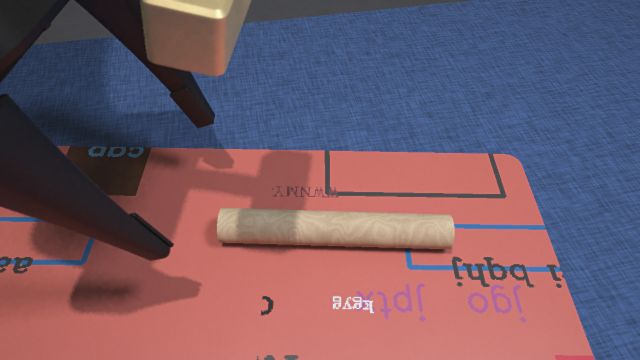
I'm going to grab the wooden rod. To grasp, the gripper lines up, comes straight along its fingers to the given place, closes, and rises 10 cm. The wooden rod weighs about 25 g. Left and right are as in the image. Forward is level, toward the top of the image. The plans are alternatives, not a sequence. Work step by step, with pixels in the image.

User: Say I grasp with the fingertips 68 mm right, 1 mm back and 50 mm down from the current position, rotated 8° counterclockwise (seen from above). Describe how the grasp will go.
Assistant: Open fingertips: (313, 184) and (321, 297)
Their height above the table: -1 mm
Way in: a finger hits the table at (310, 299).
Answer: A finger hits the table on the way in.

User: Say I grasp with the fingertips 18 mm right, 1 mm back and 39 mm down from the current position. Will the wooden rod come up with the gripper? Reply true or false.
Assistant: Open fingertips: (216, 287) and (244, 172)
Their height above the table: 10 mm
Way in: clear.
The fingers overlap it by 12 mm from their tips.
Width at the pads: 19 mm
Once gripped, the pads press on it head-on.
Weight: about 25 g
Center of mass: (335, 228)
The pads can hold that.
Answer: true
